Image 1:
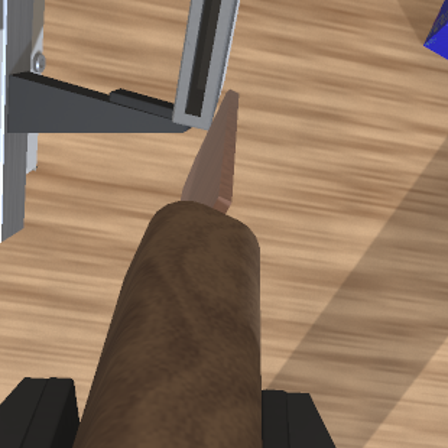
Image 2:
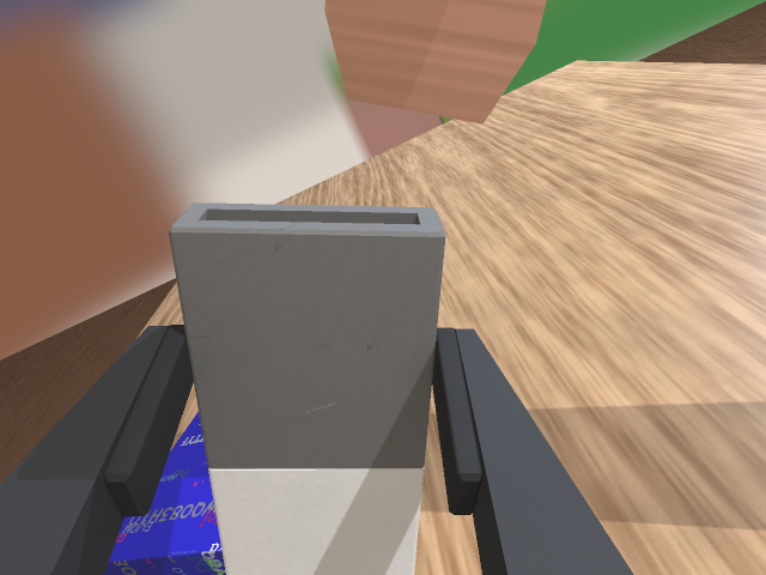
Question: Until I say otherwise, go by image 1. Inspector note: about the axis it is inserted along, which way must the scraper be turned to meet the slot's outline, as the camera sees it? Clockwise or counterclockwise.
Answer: counterclockwise

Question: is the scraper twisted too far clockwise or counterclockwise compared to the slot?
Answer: clockwise

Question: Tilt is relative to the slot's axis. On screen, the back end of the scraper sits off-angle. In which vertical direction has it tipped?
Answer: Down

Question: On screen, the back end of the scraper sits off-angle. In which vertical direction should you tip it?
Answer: Up

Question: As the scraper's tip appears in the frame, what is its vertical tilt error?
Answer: Tip tilted up

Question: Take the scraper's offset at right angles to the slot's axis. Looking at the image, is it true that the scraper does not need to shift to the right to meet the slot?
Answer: Yes

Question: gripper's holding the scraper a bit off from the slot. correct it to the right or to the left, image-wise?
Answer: to the left

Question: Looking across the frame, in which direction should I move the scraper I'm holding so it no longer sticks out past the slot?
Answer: To the left.

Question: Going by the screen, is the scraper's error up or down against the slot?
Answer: The error is down on the screen.

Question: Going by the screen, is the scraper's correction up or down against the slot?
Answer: The correction is up on the screen.
